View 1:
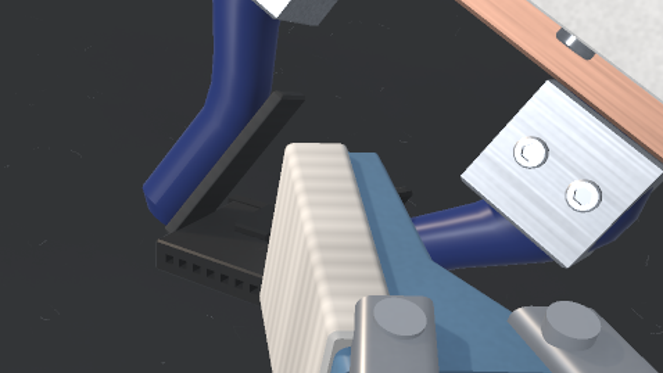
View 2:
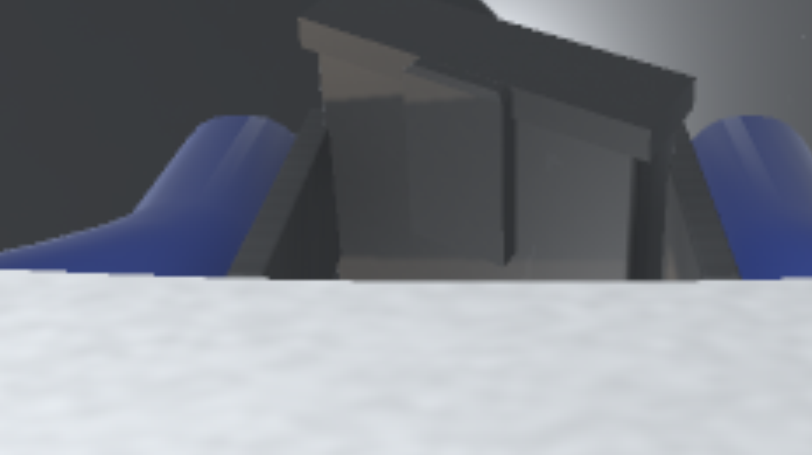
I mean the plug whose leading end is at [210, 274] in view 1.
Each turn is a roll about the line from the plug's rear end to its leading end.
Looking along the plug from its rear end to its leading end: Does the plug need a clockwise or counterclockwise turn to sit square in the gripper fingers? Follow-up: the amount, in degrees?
Counterclockwise, 29.8°

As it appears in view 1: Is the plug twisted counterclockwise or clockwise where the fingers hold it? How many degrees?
Counterclockwise, 29.8°

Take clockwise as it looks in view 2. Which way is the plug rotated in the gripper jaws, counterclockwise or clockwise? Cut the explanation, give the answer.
Clockwise

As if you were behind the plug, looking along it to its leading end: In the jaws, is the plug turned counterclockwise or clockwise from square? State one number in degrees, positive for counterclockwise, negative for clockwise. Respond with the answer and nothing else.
-29.8
